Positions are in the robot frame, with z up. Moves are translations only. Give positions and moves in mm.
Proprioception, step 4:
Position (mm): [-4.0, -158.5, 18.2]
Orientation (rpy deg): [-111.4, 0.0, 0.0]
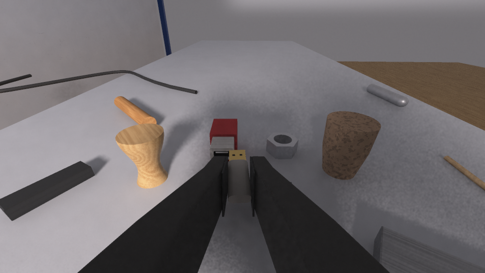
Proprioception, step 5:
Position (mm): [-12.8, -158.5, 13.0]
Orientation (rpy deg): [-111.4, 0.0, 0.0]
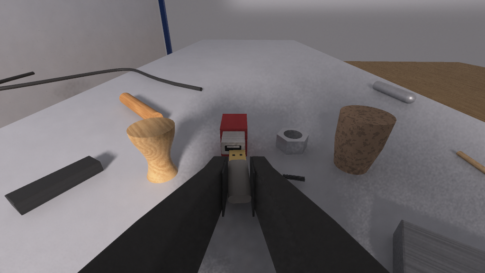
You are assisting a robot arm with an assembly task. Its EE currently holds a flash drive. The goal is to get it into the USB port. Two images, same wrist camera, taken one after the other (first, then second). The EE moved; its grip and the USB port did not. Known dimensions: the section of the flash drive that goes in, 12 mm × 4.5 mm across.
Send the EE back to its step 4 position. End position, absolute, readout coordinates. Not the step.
[-4.0, -158.5, 18.2]
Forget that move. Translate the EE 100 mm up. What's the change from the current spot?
[0.0, 0.0, 100.0]
